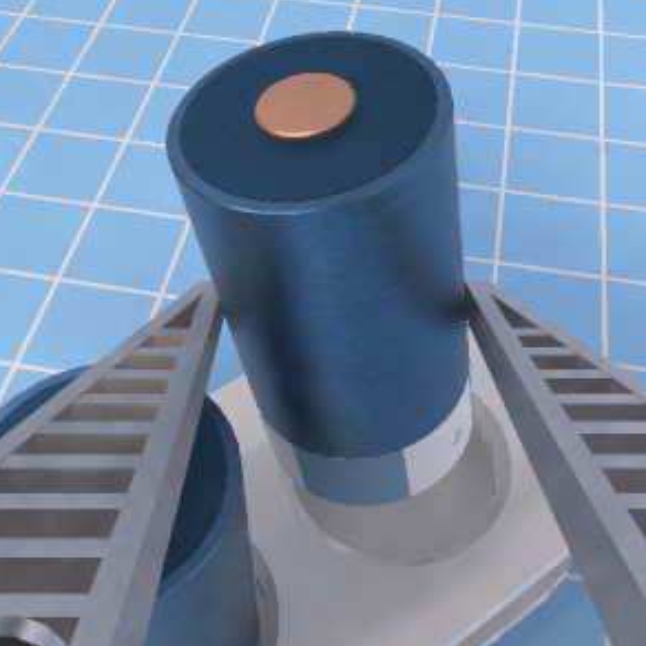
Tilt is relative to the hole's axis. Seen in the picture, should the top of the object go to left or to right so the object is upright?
right
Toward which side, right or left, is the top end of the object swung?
left
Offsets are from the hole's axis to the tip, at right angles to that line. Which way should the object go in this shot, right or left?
It should go right.
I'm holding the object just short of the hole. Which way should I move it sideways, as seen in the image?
Right.
